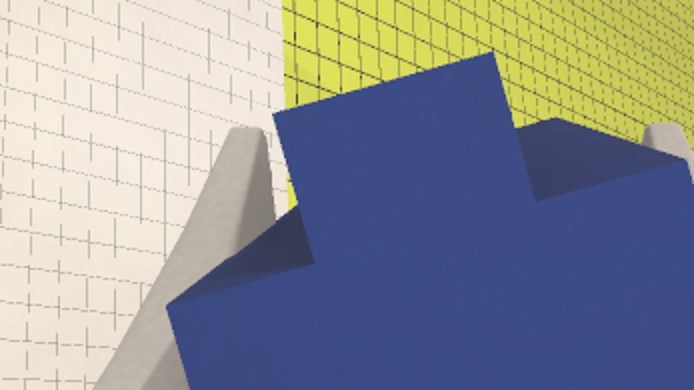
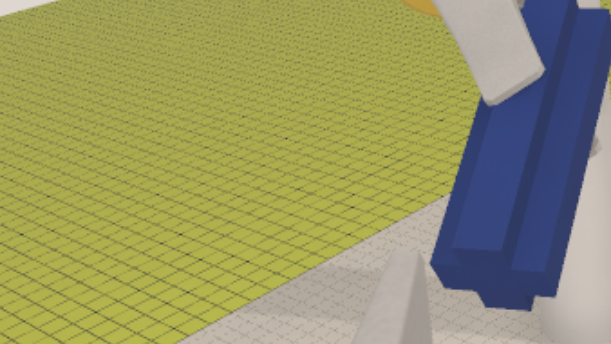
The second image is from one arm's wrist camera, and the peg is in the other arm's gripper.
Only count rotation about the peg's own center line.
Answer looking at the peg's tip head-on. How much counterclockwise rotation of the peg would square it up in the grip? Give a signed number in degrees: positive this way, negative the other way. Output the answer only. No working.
15

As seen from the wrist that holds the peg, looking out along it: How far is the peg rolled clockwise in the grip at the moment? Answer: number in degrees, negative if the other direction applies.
-15

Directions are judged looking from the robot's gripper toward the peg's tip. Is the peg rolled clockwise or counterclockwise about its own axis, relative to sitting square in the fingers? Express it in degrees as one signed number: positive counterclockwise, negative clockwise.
15
